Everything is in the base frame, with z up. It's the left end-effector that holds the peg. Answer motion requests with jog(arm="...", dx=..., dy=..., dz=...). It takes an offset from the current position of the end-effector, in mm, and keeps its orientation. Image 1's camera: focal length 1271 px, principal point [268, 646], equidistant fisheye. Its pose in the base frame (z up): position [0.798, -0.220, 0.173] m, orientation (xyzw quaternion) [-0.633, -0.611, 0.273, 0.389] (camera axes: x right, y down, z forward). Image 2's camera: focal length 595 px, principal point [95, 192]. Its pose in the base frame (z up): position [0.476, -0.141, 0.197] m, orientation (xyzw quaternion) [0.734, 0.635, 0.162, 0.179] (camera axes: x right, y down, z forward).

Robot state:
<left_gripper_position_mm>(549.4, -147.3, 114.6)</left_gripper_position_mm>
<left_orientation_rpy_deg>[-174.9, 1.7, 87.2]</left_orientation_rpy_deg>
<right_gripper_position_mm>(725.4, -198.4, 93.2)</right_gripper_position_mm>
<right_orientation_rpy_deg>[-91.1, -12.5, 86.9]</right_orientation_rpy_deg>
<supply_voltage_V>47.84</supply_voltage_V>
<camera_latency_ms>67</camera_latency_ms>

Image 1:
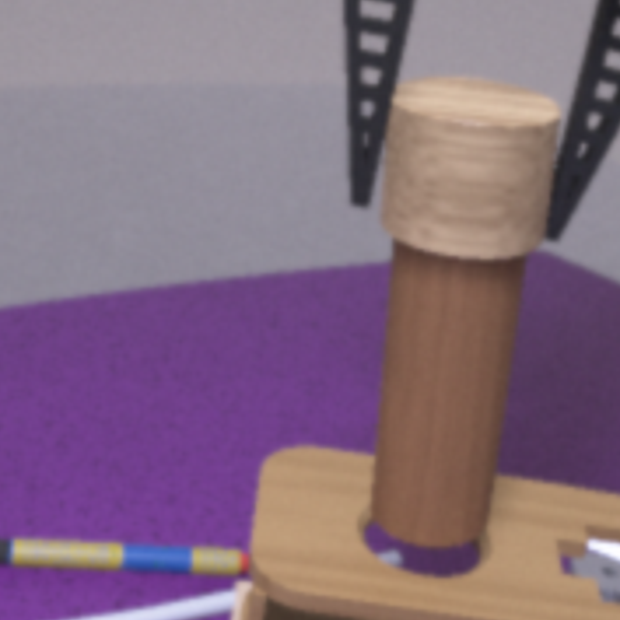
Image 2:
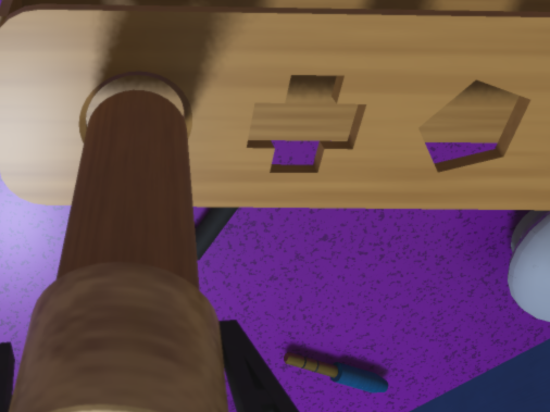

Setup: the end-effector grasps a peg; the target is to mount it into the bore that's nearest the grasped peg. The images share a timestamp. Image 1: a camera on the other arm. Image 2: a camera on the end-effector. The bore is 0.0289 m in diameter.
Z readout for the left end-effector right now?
114.6 mm
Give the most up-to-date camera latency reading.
67 ms
